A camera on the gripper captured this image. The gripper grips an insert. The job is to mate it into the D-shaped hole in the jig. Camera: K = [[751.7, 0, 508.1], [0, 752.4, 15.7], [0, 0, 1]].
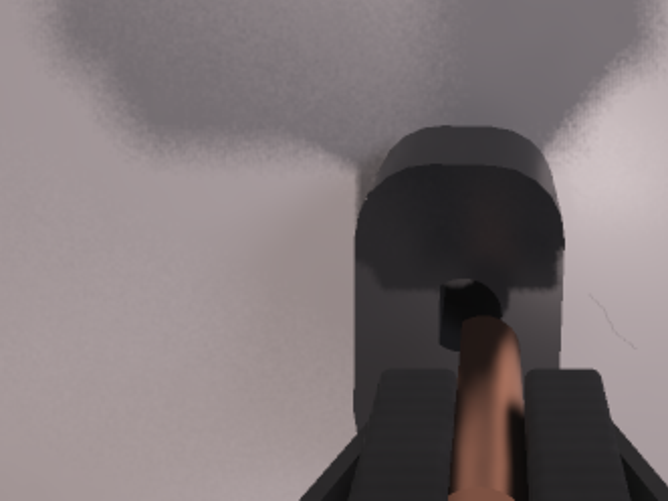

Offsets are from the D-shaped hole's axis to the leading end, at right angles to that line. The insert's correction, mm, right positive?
-3 mm
